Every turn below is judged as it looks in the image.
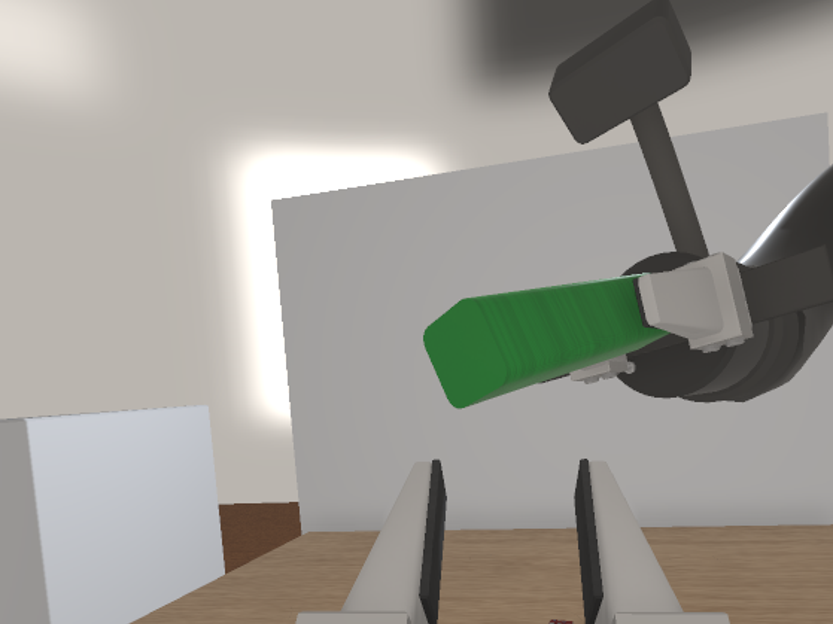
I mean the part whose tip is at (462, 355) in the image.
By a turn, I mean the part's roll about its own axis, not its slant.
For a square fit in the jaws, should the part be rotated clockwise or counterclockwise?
Clockwise
